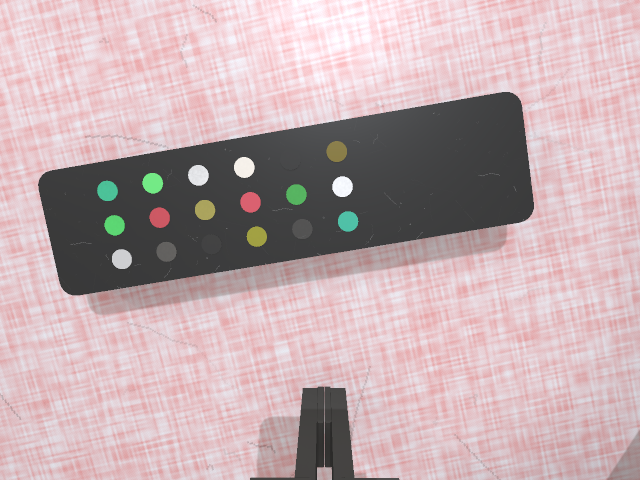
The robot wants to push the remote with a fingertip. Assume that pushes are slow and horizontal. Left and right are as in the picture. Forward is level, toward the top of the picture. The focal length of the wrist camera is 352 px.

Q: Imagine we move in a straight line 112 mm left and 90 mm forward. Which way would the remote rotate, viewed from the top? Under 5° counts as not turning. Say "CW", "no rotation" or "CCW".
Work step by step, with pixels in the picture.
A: The push goes from (324, 406) to (24, 173).
In the picture, it goes mostly left.
The center of mass is at (287, 197).
The push's line passes below the center of mass.
Pushing left, below the center of mass, turns it clockwise.
Answer: CW

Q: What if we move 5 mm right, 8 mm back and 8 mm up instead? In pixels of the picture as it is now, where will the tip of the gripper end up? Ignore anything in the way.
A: (338, 441)

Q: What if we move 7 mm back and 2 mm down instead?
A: (324, 420)
